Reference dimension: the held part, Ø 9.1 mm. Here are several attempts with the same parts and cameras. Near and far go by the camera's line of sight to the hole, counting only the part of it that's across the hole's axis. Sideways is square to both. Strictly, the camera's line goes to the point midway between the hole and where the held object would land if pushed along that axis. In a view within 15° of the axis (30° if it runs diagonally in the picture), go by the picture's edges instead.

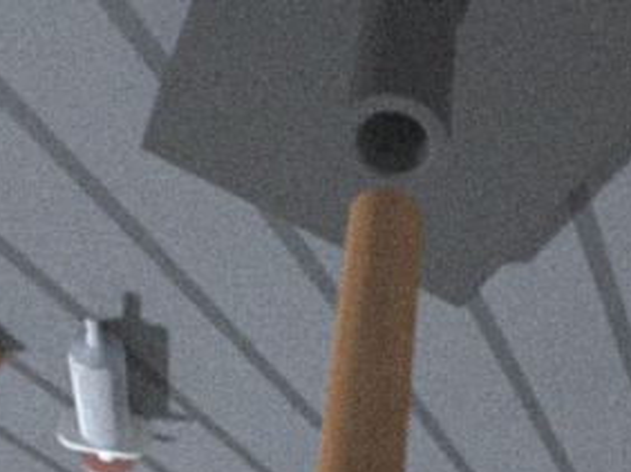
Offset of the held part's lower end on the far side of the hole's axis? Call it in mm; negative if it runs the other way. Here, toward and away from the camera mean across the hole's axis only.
0
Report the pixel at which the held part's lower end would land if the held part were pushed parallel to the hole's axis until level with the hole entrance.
(394,146)

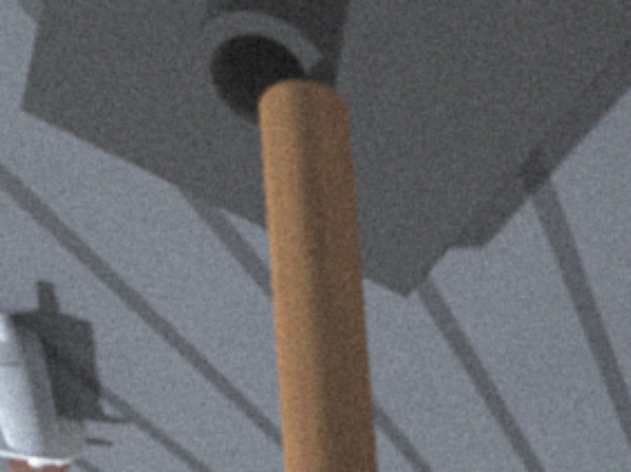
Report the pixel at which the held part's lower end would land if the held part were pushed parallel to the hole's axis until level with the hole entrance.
(307,95)

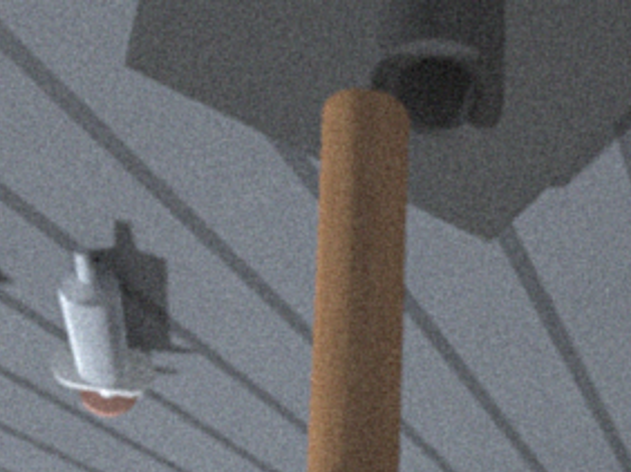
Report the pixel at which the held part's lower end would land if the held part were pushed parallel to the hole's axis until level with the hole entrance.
(368,94)

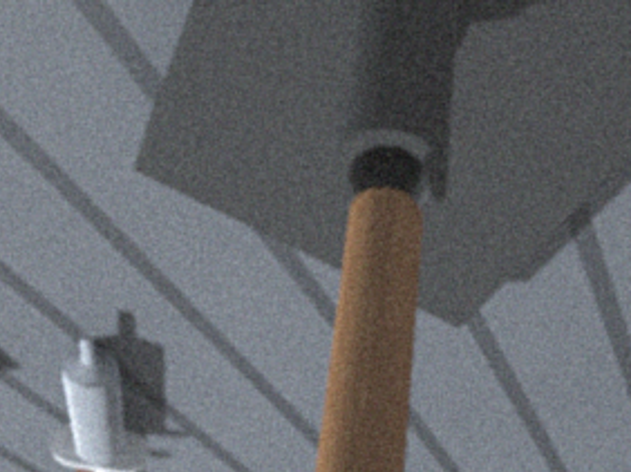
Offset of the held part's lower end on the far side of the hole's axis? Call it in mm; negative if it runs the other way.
0
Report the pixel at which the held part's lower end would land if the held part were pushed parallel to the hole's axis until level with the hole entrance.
(390,180)

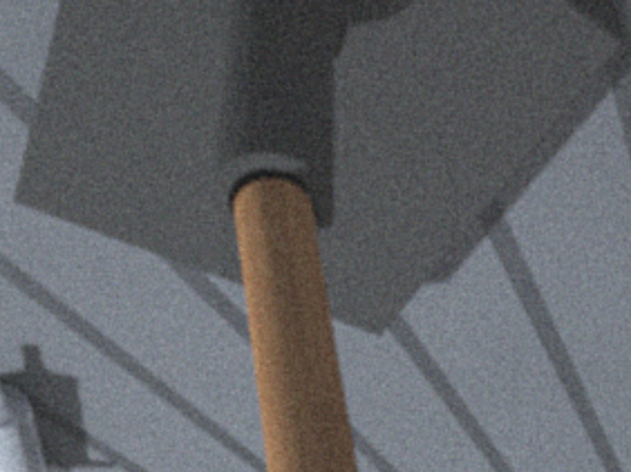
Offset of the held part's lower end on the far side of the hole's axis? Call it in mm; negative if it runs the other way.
0
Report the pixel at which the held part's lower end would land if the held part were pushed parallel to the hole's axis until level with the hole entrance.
(273,205)

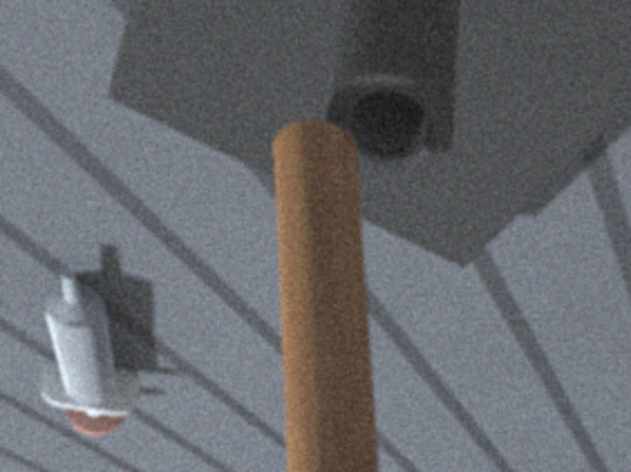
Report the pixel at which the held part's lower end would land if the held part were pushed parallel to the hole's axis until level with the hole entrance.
(319,124)

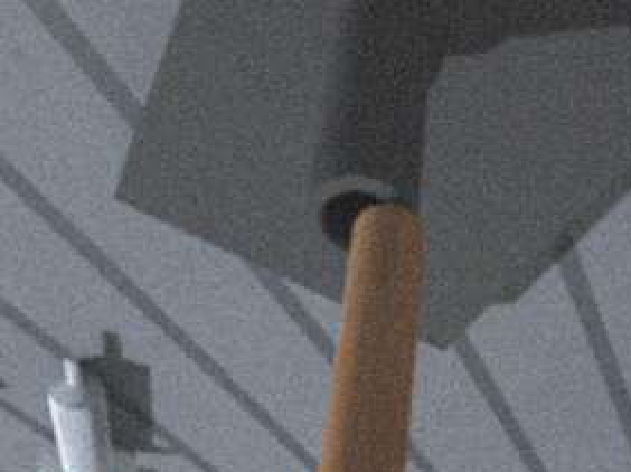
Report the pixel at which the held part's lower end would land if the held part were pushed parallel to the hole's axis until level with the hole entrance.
(391,225)

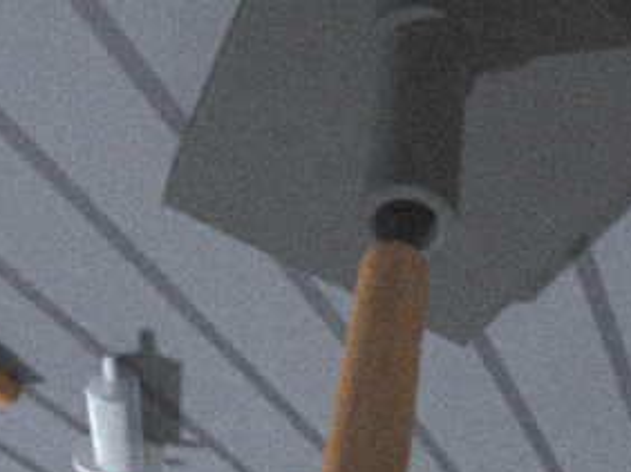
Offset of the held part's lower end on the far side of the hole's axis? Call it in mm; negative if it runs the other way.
-2
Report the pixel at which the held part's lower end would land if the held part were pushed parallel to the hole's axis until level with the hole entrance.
(400,214)
